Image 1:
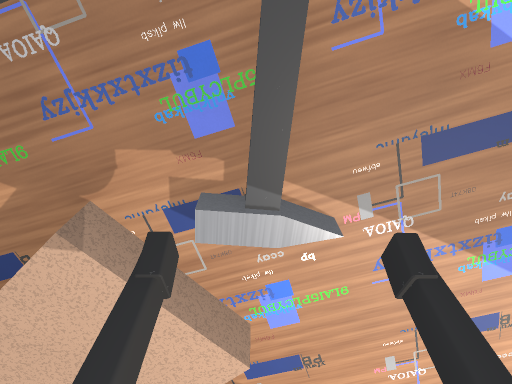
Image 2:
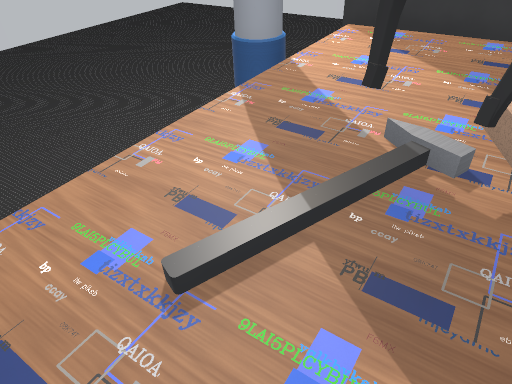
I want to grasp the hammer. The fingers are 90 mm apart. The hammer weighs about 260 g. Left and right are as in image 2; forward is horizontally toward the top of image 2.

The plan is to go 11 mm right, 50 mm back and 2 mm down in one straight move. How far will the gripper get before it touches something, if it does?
All the way
